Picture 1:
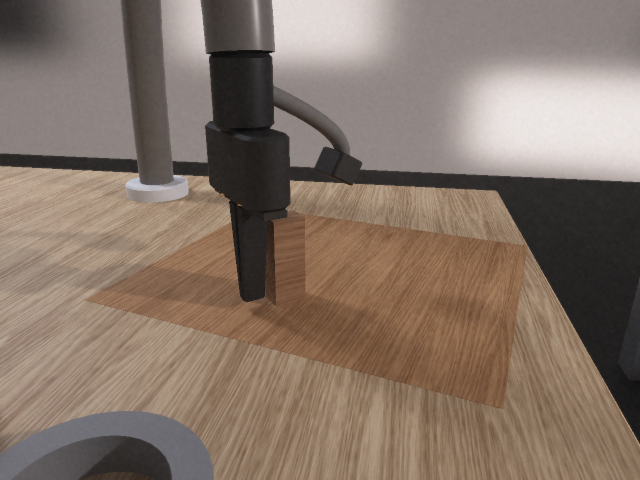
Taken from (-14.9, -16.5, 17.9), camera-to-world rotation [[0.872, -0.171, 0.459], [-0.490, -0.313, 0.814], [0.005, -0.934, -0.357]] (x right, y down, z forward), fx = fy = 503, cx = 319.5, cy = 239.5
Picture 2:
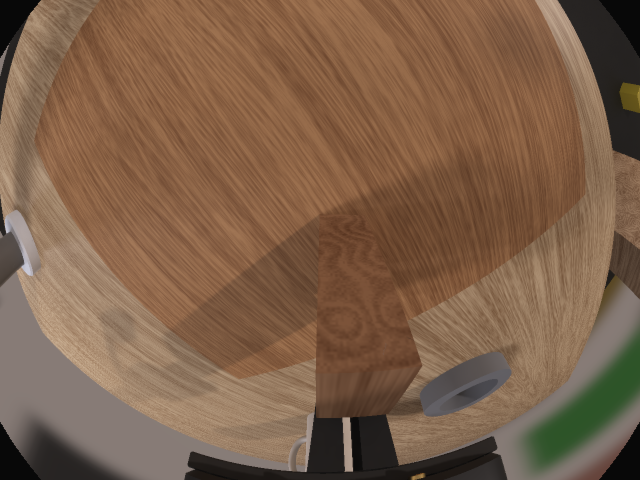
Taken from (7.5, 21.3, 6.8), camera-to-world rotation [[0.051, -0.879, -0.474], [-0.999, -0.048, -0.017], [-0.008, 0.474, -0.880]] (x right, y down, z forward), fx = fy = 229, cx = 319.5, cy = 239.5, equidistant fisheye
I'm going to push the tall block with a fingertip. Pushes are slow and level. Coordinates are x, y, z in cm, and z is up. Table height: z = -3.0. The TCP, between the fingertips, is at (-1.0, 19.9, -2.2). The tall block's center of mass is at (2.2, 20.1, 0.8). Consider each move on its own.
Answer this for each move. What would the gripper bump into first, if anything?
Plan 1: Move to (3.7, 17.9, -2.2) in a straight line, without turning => The tall block
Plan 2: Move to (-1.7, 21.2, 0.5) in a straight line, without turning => Nothing
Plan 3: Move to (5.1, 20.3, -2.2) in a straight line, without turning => The tall block
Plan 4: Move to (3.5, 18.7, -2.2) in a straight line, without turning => The tall block
